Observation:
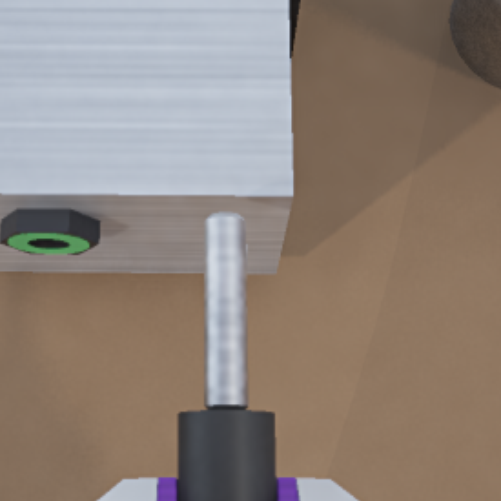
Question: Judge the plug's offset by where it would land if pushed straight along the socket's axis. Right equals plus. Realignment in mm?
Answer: -18 mm
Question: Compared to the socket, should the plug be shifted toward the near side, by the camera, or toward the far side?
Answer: Toward the far side, 13 mm.
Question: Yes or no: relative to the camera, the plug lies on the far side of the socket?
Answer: No
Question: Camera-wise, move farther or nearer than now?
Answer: Farther
